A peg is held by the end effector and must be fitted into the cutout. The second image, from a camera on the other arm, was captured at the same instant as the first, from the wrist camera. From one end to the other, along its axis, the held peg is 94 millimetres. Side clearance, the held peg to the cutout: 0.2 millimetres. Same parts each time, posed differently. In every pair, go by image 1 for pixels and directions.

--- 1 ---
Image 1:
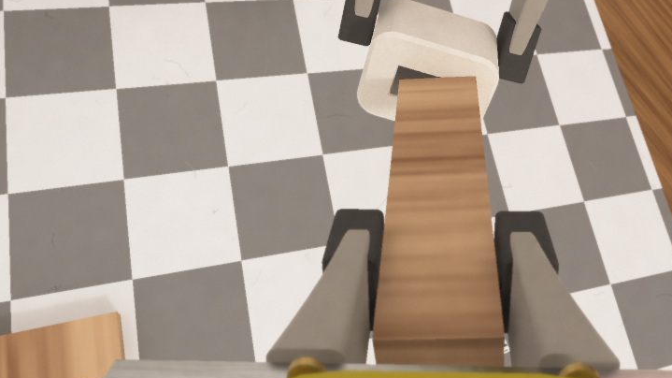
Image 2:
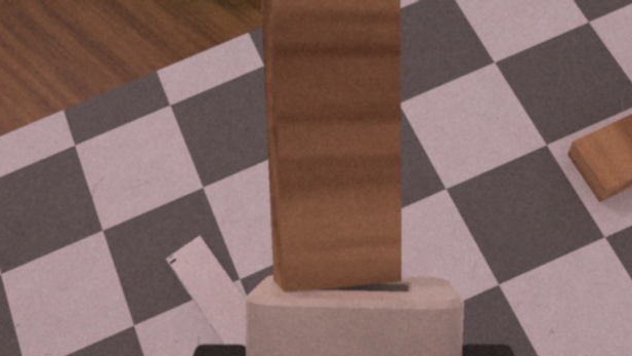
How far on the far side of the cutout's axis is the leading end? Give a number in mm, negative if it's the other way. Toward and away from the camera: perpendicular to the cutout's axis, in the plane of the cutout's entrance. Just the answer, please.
0
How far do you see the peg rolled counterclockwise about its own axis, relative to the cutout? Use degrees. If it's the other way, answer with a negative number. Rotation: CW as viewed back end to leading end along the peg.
20

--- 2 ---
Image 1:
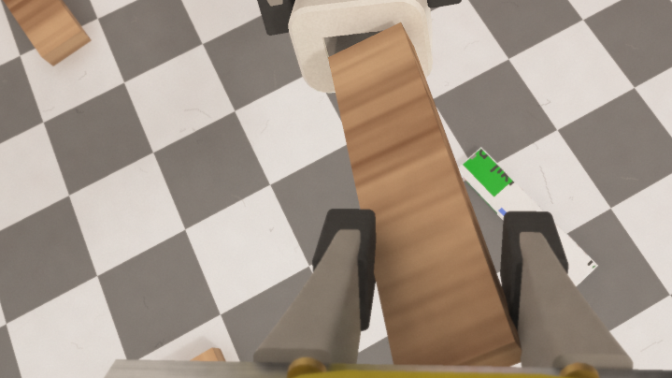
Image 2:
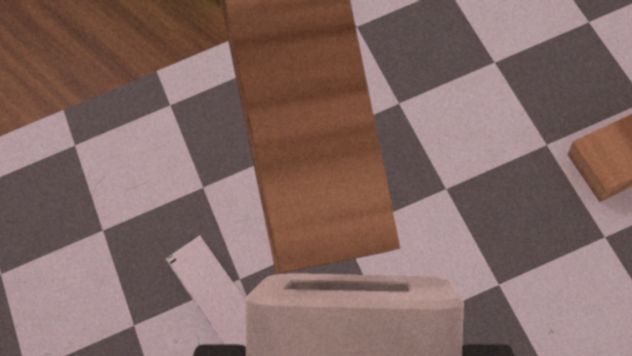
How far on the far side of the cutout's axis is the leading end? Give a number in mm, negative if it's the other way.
-2
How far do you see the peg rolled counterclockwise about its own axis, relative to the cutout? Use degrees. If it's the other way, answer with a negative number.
15

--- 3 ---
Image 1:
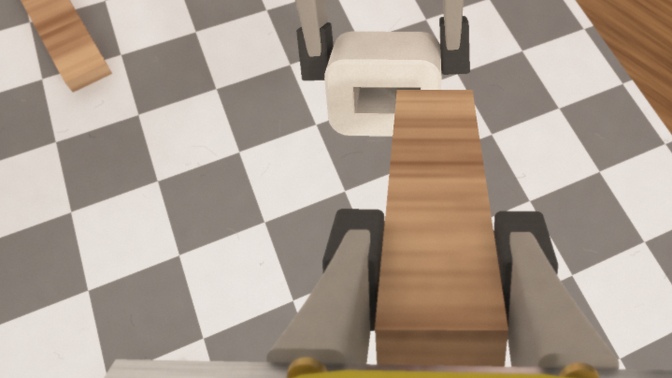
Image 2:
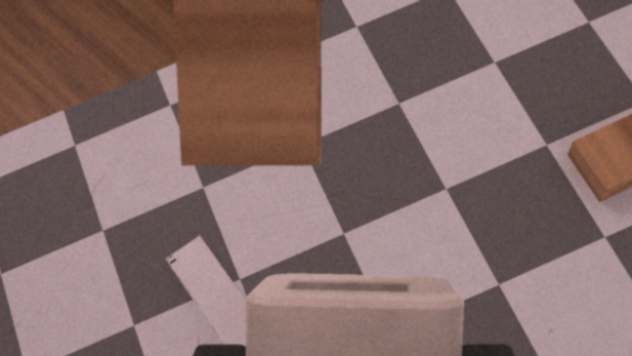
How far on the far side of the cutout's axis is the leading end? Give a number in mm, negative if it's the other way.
-12
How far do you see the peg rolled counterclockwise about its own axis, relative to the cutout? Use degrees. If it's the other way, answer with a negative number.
0
